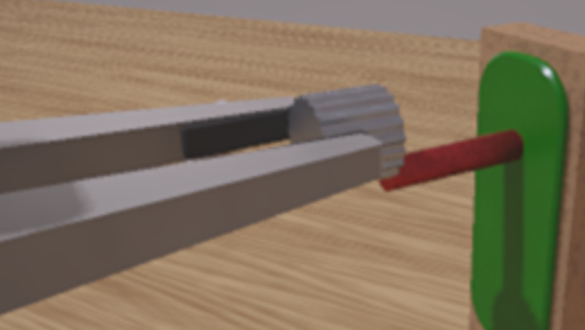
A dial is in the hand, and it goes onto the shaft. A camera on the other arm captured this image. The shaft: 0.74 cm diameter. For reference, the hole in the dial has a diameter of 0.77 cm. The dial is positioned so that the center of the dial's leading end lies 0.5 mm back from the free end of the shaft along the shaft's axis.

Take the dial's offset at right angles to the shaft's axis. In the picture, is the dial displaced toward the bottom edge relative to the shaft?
No
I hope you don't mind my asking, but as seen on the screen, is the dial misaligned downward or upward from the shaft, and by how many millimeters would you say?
Upward, 9.0 mm
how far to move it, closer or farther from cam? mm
farther, 4.1 mm
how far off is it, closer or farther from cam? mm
closer, 4.1 mm
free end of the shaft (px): (384, 175)
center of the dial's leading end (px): (383, 131)
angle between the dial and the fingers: 2°
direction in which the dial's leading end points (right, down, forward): [0.88, -0.22, 0.42]
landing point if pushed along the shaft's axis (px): (385, 130)
